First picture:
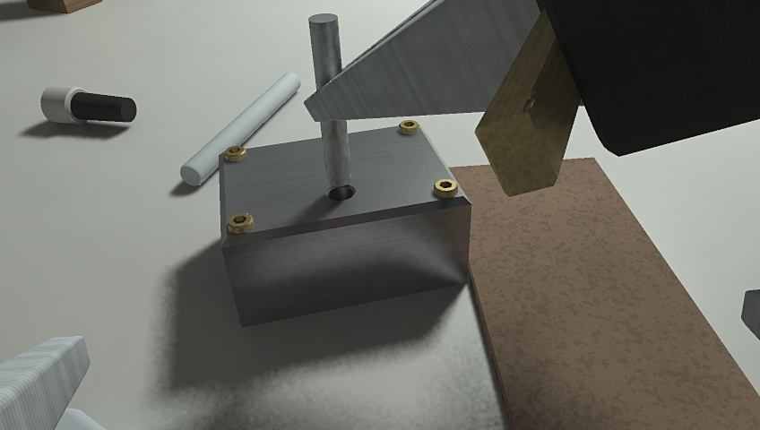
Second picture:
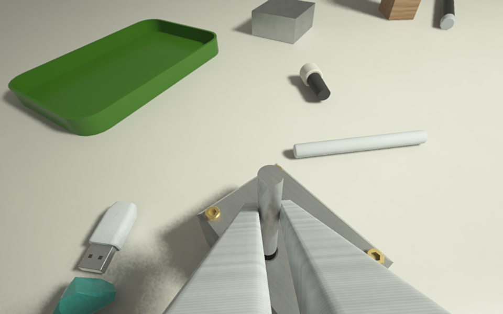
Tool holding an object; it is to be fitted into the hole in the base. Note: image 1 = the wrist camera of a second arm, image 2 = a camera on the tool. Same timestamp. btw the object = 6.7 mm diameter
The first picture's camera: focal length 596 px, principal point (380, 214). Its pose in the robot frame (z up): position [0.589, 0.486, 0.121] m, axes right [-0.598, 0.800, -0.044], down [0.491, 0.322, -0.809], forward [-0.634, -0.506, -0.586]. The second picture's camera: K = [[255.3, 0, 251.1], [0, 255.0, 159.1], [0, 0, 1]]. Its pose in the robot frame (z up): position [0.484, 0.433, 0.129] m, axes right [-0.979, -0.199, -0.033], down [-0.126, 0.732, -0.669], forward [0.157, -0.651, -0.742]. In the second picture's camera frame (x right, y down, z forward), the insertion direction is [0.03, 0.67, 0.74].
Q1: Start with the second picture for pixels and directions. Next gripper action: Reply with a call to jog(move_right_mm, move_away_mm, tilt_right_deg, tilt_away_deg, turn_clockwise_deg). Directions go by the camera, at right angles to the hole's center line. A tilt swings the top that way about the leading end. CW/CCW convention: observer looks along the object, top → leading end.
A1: jog(0.1, 0.0, 0, 0, 0)
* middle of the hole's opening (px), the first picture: (340, 192)
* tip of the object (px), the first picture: (339, 179)
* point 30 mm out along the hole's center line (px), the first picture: (330, 90)
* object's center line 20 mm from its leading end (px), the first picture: (332, 112)
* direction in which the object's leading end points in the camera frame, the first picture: [0.04, 0.81, 0.58]
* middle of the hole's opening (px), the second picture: (267, 250)
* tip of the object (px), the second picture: (267, 246)
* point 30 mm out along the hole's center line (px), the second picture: (269, 211)
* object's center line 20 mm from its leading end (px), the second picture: (268, 220)
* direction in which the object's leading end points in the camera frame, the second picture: [0.03, 0.67, 0.74]
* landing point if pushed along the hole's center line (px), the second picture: (267, 250)
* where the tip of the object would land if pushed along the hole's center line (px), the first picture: (340, 192)
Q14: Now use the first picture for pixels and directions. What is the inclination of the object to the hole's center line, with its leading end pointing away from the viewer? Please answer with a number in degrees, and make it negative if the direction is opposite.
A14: -0.1
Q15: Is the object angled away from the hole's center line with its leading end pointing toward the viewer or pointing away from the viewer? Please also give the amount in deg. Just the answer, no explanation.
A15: 0.1° toward
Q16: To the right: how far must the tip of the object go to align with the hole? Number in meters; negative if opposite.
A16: +0.0001
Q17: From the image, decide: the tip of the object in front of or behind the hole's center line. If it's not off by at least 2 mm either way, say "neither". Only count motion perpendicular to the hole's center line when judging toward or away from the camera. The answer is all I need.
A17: neither
